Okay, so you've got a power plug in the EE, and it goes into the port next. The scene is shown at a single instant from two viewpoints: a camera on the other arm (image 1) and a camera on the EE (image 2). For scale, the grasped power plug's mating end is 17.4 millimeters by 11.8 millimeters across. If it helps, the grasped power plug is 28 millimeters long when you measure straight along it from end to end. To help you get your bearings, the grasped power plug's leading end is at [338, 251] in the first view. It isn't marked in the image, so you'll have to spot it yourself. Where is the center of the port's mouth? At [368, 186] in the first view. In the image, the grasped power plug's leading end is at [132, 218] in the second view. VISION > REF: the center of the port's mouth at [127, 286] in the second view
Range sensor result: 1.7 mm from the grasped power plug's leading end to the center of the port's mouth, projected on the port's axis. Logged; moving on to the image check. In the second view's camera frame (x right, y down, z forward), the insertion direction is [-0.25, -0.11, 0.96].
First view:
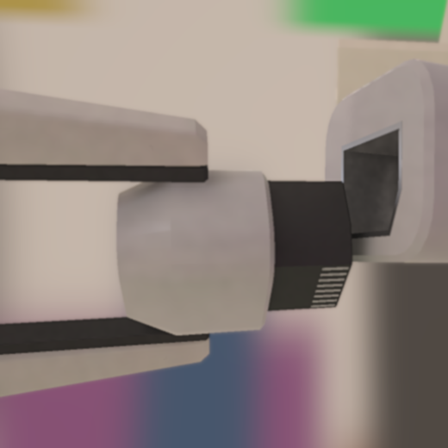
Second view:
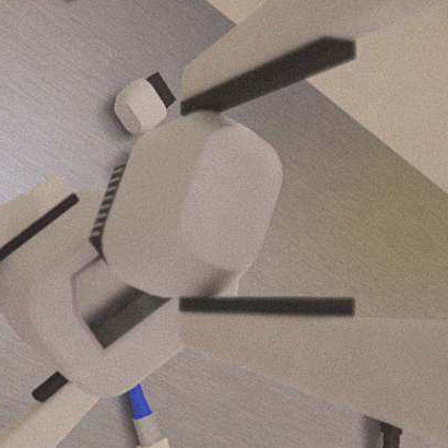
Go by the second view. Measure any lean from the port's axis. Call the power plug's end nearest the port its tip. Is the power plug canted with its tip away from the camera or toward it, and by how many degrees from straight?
Tip toward the camera, 4°
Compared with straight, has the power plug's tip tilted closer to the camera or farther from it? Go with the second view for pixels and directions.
Closer to the camera.
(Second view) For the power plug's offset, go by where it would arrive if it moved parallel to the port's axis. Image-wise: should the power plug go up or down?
Down
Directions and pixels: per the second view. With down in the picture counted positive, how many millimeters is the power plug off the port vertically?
-10.7 mm
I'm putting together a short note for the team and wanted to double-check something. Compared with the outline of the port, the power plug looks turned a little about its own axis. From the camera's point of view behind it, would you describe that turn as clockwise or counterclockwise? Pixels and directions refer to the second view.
Counterclockwise
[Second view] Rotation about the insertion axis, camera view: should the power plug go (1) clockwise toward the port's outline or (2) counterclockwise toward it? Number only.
1
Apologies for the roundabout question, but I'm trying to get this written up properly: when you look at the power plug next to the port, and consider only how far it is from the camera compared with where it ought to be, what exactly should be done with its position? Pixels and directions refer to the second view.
Move it farther from the camera
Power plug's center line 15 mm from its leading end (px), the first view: [230, 254]
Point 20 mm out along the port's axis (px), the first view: [218, 175]
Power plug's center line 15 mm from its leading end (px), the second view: [179, 209]
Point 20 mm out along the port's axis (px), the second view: [176, 302]
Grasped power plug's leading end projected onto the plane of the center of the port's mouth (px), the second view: [129, 218]
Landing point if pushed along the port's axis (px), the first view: [349, 251]
